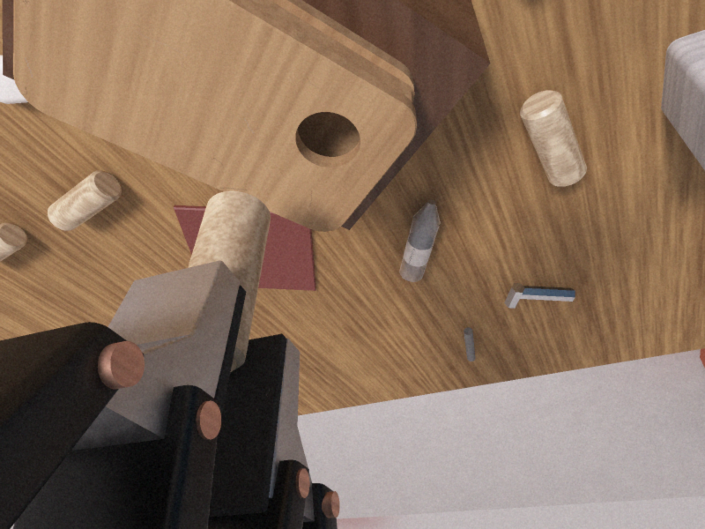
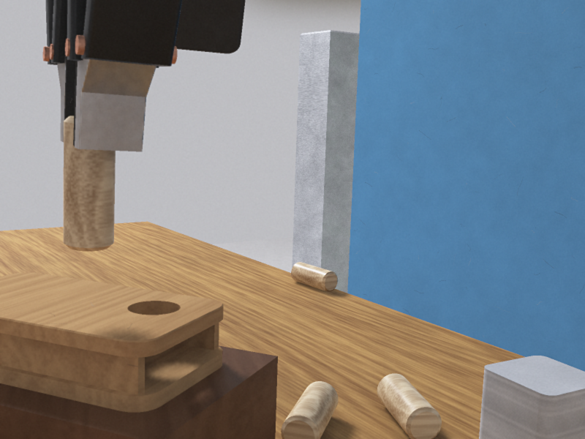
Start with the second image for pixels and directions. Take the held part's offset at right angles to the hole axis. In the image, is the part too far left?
Yes

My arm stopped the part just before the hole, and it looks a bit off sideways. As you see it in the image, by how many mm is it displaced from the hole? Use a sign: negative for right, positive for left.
+19.1 mm

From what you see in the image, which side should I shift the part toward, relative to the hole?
The right

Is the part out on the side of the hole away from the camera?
No

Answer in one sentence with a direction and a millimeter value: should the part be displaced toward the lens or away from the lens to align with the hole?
It should be displaced 3.3 mm away from the lens.

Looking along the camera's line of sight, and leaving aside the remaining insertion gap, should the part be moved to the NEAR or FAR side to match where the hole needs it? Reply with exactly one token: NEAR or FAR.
FAR

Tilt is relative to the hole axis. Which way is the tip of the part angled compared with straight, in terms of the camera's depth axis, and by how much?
Away from the camera, 3°

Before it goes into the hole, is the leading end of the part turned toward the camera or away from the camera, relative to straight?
away

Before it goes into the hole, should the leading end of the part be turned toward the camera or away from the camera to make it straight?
toward
